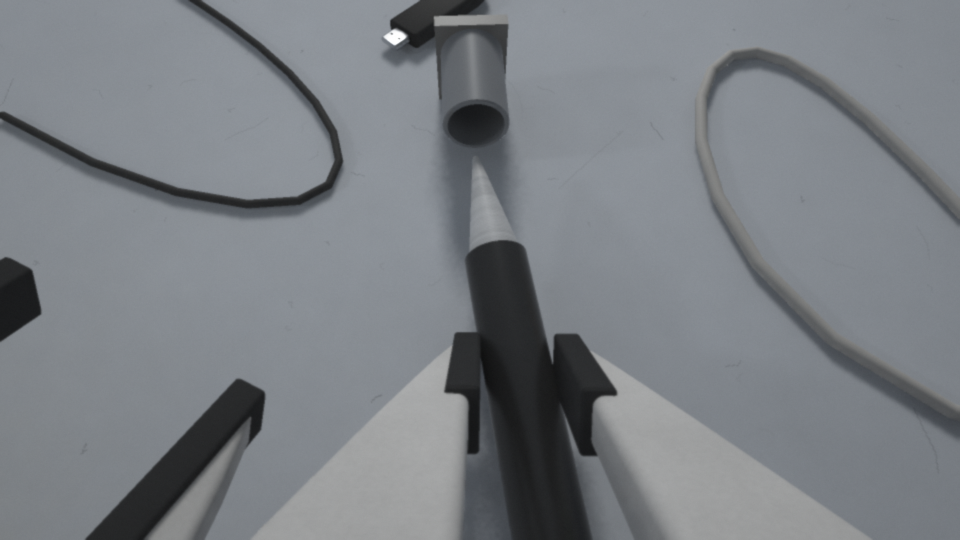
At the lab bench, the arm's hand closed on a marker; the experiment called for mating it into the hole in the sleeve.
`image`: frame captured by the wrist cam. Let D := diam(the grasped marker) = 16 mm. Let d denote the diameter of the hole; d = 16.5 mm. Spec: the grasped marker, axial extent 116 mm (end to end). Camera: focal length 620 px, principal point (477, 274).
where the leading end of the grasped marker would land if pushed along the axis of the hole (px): (473, 130)
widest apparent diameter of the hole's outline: 57 px
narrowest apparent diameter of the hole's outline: 41 px
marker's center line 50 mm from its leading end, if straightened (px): (485, 316)
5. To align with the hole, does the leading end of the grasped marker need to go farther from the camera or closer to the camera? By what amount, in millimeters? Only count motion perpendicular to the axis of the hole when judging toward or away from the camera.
closer, 2.1 mm
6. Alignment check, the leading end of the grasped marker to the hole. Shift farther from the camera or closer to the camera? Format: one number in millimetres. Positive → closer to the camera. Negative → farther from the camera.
2.1
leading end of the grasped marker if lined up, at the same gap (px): (477, 152)
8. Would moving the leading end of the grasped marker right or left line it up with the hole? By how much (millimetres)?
right, 0.8 mm
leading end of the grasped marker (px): (475, 157)
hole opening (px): (476, 125)
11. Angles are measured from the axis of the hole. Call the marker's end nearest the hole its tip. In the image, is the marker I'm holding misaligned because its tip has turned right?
No
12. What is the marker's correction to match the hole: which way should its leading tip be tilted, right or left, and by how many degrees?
Right, 5.9 degrees
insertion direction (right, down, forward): [-0.05, -0.86, 0.51]
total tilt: 5.9 deg
